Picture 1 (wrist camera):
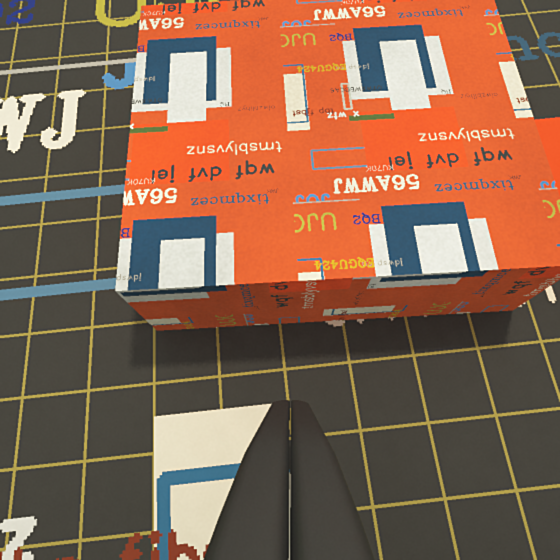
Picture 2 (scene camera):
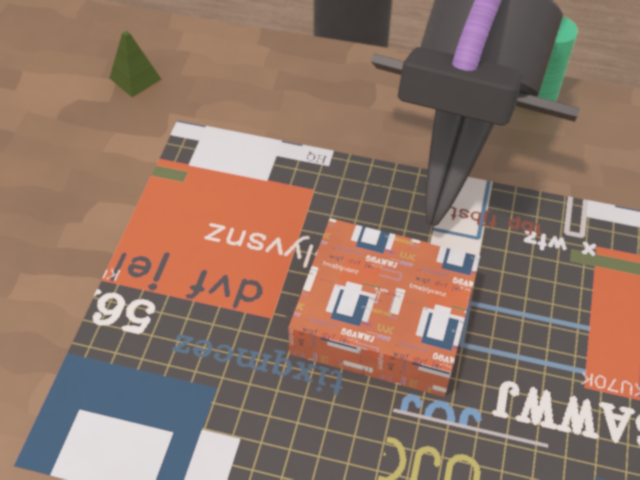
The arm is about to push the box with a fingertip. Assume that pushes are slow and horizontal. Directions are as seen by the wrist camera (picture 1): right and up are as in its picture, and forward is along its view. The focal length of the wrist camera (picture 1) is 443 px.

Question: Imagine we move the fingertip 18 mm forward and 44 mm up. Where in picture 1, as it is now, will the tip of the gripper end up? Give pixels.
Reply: (287, 214)

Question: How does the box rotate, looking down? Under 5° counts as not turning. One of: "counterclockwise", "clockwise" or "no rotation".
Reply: clockwise
